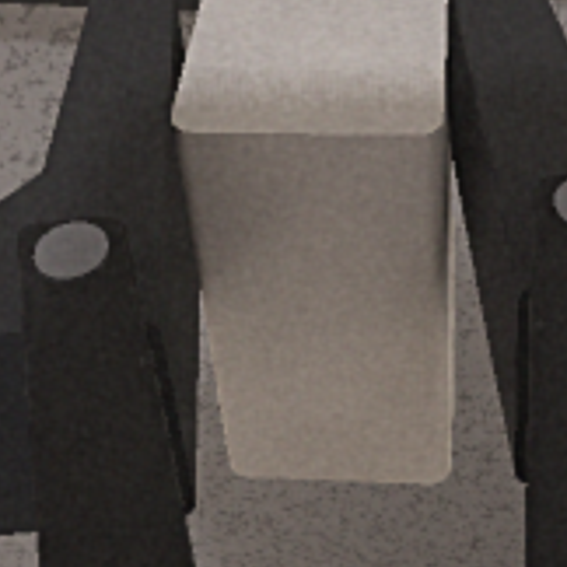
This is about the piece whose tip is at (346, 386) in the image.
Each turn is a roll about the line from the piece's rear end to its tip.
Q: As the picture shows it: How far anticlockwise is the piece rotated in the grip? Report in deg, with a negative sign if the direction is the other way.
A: -9
